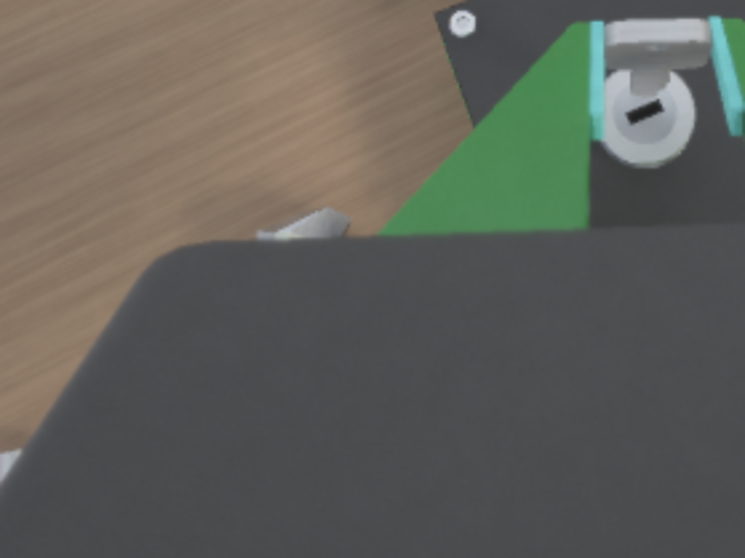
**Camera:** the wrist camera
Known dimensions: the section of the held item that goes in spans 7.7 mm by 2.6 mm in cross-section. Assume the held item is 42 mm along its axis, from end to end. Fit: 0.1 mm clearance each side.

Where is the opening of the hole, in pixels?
(644, 112)
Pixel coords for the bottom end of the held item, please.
(648, 90)
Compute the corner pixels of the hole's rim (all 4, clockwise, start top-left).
(625, 112), (659, 98), (664, 111), (630, 125)
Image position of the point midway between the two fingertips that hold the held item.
(656, 30)
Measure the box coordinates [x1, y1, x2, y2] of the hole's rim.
[625, 98, 664, 125]
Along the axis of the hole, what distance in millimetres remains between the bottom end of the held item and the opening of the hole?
Unclear from nearly end-on: roughly 0 to 14 mm. A look from the side would settle it.
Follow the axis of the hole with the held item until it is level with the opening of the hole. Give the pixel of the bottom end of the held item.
(646, 100)
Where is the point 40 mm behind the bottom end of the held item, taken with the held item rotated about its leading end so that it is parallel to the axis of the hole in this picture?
(659, 38)
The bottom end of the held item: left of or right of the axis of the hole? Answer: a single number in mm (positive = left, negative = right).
-0.4
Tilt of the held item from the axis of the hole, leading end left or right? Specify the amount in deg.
0°
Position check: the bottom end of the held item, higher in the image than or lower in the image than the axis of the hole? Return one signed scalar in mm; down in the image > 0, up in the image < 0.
-2.4
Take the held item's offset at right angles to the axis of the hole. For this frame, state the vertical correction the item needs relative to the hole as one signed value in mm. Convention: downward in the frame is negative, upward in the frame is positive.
-2.4 mm
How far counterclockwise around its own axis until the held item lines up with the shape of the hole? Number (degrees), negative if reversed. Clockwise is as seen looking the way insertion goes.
21
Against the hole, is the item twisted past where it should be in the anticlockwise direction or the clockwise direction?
clockwise
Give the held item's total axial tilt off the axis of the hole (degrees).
1°
